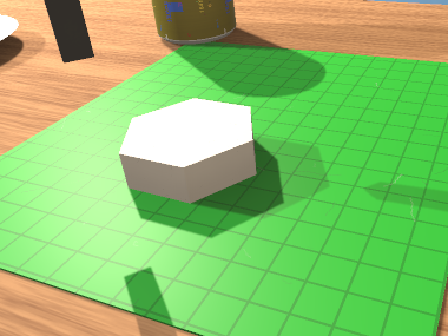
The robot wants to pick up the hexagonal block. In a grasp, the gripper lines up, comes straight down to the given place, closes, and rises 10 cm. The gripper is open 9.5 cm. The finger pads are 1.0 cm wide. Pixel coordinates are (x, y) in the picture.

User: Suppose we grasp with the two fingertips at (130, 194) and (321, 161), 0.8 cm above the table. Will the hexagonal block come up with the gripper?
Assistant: No
